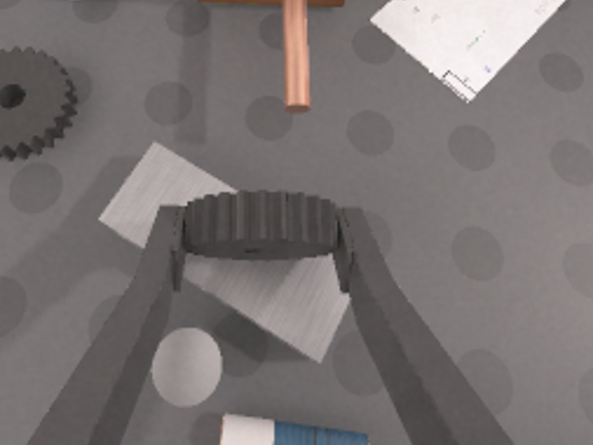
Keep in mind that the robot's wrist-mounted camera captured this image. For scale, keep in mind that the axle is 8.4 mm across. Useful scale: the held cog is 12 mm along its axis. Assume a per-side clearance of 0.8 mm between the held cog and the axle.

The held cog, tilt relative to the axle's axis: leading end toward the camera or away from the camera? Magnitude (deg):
0°
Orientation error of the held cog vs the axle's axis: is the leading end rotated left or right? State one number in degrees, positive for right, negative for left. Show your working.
Leading end at (261, 208)
10 mm back along its center line: (261, 244)
If it were straight, that would be at (261, 244)
The difference has a component of 0.0 px right
At about 3.6 px/mm, that's 0.0 / 3.6 = 0.0 mm
Its rear end leans asin(0.0 / 10) = 0° that way
Final answer: 0
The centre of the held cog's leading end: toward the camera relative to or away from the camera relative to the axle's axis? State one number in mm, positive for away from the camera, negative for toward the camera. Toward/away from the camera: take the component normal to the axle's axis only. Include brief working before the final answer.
Leading end at (261, 208), axle at (297, 108)
Gap along the axis ≈ 33.0 mm
Pushed straight on, it lands at (261, 102)
Its miss has a component of 7.3 px toward the camera
Scale that way ≈ 1.23 px/mm
Offset = 7.3 / 1.23 = 5.9 mm
Final answer: -5.9
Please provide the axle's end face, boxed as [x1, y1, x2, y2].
[284, 103, 310, 113]
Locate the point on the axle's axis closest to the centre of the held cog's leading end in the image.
(300, 212)
